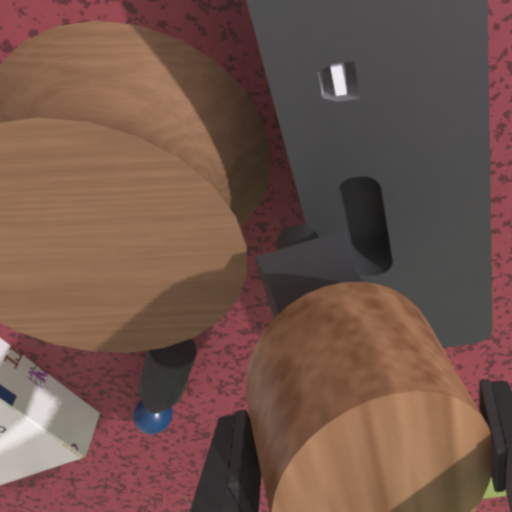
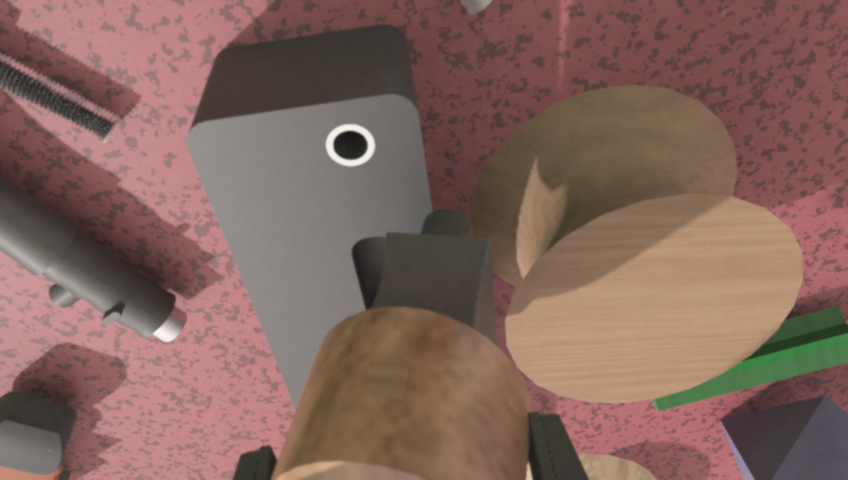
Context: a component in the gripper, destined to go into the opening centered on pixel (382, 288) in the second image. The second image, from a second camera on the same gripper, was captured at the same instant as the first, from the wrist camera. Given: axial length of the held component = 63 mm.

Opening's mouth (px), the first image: [366, 229]
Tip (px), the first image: [304, 273]
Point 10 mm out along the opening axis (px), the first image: [368, 257]
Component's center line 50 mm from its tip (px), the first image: [366, 435]
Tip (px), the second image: [452, 260]
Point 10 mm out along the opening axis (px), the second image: [384, 319]
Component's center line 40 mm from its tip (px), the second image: [418, 418]
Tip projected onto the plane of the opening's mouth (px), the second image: [451, 250]
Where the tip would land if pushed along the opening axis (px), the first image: [305, 264]
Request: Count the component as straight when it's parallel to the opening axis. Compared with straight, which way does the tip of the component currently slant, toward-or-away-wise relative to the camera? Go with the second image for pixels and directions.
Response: Toward the camera
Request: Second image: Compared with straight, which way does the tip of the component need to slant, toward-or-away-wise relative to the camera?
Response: Away from the camera
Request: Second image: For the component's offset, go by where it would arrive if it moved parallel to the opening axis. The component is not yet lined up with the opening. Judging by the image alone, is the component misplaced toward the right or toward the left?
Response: Toward the right
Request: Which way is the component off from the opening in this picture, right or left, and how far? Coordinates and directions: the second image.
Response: Right, 16 mm
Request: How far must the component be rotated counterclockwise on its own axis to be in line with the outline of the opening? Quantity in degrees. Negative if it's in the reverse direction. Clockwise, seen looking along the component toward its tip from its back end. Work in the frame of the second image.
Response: 1
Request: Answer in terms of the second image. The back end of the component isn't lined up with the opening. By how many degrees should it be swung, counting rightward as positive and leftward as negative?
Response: +15°
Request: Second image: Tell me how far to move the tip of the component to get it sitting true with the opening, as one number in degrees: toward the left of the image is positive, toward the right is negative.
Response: 15°
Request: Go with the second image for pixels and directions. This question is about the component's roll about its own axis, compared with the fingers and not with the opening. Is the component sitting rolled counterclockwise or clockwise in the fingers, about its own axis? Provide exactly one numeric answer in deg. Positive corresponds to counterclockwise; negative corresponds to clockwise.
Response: 0
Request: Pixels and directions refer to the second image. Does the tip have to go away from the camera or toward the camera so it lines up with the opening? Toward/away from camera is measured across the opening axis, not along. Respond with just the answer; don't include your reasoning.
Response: Away
